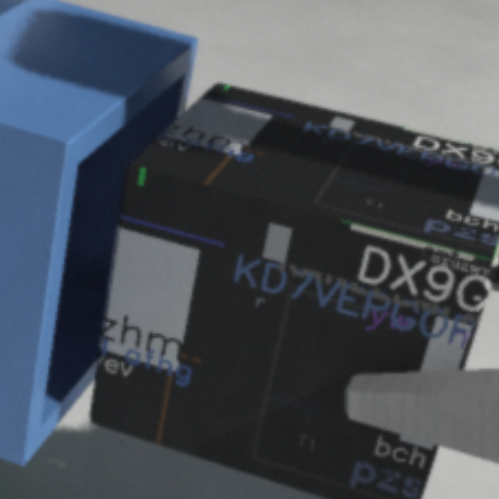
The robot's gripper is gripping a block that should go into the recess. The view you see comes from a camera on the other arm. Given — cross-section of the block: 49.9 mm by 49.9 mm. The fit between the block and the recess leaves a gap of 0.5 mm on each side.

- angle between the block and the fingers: 14.6 degrees
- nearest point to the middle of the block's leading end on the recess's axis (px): (139, 253)
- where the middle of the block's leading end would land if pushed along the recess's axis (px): (127, 238)
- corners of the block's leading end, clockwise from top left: (125, 166), (211, 86), (171, 306), (89, 415)
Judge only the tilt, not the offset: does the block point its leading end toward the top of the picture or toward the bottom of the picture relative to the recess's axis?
down
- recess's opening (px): (114, 245)
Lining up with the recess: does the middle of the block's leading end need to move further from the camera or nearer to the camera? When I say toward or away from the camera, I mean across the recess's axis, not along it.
nearer
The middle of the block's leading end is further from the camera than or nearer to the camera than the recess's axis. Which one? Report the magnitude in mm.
further, 7.1 mm
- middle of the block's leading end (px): (152, 246)
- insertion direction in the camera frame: [-0.91, -0.32, 0.26]
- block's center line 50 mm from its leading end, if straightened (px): (415, 330)
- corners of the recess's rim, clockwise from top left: (77, 163), (185, 72), (142, 306), (40, 428)
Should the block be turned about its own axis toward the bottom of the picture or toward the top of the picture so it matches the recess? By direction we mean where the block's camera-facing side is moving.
down
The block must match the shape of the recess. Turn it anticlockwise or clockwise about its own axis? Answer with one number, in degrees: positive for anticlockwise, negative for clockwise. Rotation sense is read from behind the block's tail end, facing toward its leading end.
1.6
